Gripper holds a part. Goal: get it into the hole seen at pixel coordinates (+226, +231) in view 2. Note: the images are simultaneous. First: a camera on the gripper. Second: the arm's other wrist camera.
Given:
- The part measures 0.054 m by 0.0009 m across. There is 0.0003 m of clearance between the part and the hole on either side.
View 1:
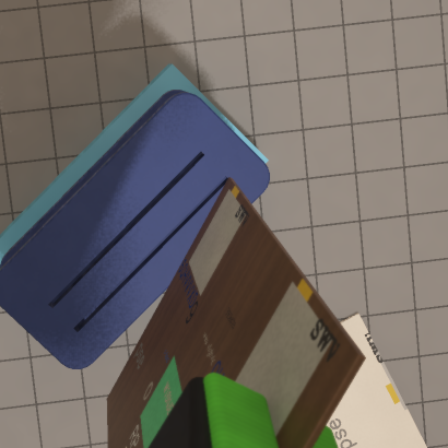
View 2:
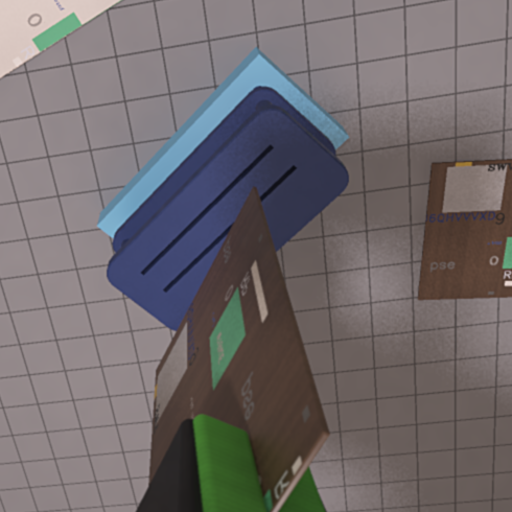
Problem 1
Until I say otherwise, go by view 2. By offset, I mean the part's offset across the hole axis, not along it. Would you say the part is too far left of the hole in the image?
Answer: Yes
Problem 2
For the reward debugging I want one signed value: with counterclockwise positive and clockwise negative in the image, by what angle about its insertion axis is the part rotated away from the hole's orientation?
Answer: 17°
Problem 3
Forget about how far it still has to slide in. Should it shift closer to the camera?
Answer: No
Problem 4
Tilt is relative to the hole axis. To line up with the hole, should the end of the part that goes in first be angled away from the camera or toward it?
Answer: toward
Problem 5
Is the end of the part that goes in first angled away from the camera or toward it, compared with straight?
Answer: away
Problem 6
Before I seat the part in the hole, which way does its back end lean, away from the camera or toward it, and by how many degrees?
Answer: Toward the camera, by 4 degrees.
